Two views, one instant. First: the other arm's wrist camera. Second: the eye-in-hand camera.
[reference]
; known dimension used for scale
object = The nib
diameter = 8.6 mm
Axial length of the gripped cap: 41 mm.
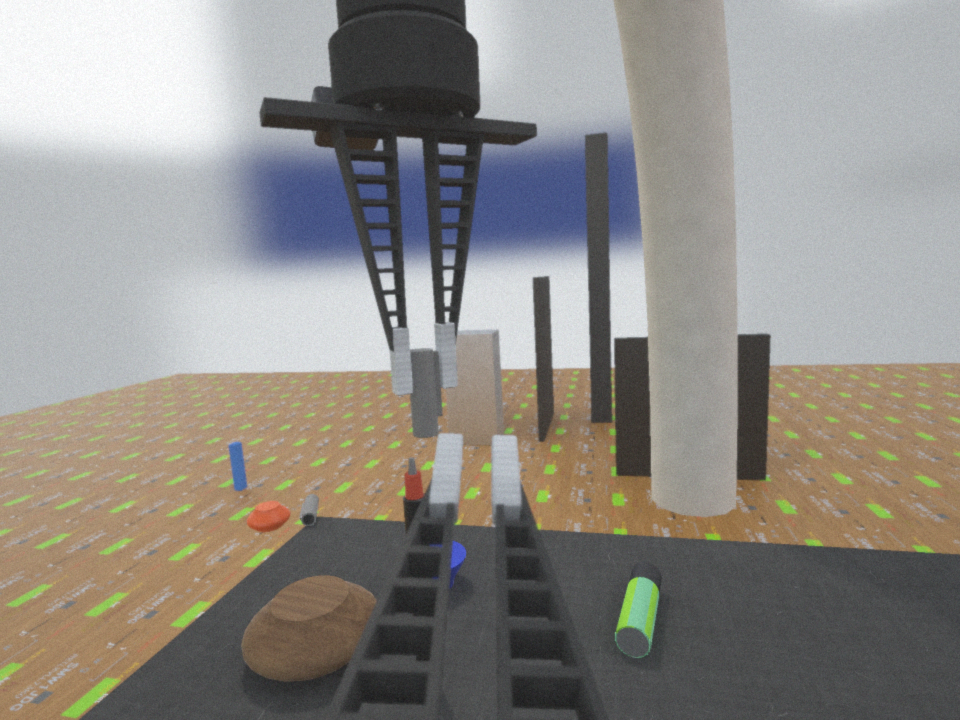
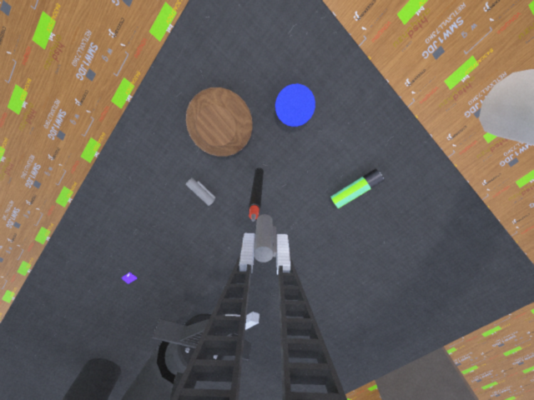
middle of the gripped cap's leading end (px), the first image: [425, 434]
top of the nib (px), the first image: [411, 458]
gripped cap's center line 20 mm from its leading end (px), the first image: [422, 393]
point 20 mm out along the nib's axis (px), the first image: [408, 416]
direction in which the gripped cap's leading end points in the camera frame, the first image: [0.06, 0.99, 0.15]
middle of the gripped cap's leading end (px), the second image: [264, 221]
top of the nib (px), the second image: [253, 220]
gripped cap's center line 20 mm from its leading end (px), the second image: [264, 235]
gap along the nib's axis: 8.5 mm
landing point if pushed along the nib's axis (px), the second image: [264, 215]
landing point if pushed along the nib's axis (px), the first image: [427, 451]
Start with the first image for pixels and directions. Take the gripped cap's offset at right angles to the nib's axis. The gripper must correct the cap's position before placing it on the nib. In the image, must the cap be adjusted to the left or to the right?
To the left
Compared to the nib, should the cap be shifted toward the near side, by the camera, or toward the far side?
Toward the near side, 7.7 mm.
